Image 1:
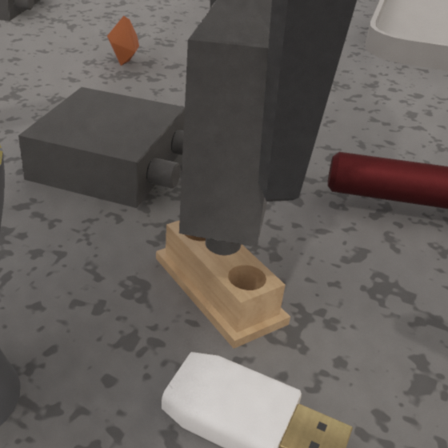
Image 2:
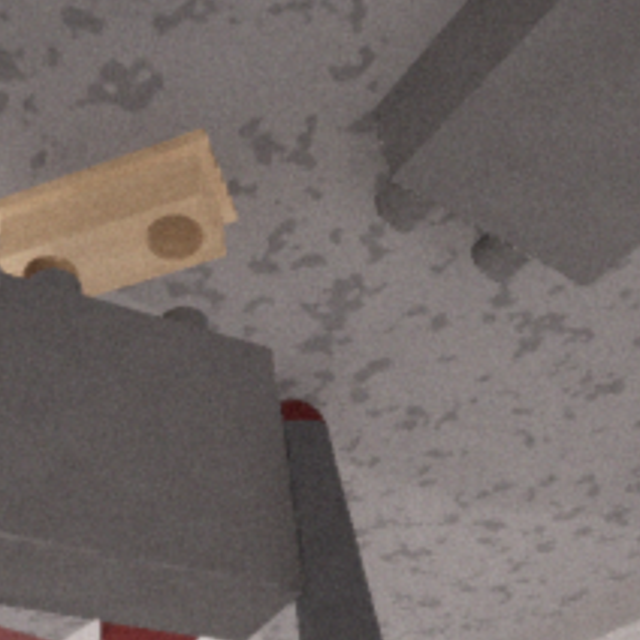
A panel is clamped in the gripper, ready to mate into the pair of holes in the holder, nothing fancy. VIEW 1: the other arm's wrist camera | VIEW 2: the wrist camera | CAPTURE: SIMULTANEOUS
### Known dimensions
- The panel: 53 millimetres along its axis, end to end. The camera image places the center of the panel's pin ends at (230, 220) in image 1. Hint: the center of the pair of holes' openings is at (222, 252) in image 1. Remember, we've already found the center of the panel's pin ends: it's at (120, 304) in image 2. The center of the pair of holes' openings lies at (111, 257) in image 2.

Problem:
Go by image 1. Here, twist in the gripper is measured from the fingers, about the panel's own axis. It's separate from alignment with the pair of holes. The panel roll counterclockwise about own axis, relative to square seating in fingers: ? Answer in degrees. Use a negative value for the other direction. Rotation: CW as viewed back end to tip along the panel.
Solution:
-22

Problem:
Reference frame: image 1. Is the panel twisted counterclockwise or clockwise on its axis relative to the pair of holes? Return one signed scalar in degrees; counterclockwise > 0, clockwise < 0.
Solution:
-44

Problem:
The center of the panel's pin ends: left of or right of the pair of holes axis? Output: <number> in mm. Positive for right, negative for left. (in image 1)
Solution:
1.2

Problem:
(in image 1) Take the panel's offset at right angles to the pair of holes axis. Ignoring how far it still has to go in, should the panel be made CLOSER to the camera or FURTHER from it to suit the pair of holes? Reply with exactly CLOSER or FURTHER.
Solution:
CLOSER
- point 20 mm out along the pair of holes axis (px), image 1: (229, 189)
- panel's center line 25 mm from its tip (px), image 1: (239, 133)
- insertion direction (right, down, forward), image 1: [-0.02, 0.80, 0.60]
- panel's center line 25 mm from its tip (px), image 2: (122, 424)
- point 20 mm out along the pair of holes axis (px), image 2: (110, 345)
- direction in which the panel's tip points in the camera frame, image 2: [-0.03, -0.82, 0.57]
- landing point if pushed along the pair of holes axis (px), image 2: (120, 265)
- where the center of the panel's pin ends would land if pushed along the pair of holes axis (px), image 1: (227, 248)
